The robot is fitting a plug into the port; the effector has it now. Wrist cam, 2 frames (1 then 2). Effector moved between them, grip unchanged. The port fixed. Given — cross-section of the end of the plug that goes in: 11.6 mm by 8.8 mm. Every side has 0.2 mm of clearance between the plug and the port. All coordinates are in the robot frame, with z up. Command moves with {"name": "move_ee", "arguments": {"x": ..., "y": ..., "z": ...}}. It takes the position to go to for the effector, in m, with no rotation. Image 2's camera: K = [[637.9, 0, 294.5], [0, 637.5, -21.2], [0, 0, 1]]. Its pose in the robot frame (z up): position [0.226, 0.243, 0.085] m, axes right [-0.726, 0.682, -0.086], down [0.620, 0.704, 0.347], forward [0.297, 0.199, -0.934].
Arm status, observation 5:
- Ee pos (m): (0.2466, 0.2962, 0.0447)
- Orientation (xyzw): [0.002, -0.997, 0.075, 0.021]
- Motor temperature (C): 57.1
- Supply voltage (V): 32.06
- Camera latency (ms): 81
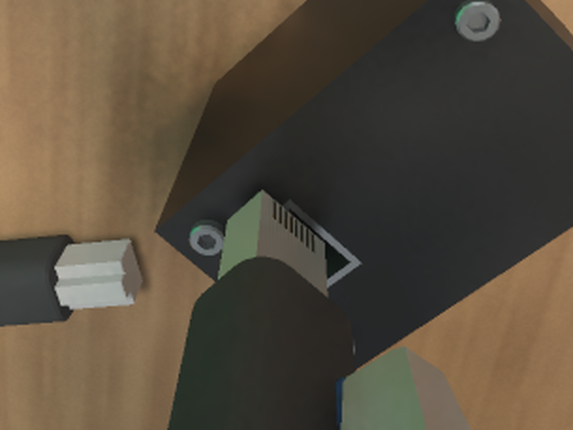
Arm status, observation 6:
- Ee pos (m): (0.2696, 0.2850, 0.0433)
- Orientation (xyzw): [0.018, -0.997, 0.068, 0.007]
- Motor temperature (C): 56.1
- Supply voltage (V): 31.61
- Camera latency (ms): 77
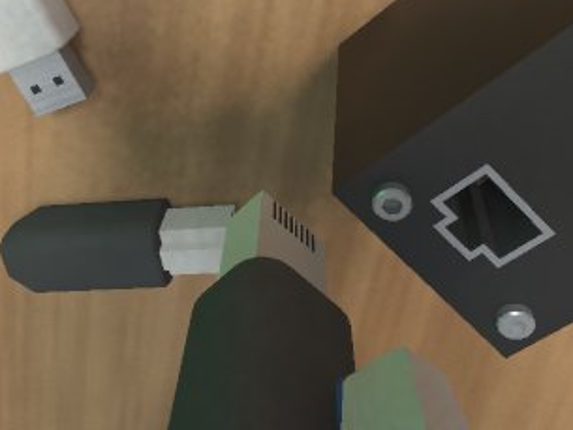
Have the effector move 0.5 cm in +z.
{"name": "move_ee", "arguments": {"x": 0.2696, "y": 0.2850, "z": 0.0483}}
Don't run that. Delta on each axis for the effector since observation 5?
(0.0230, -0.0112, -0.0014)
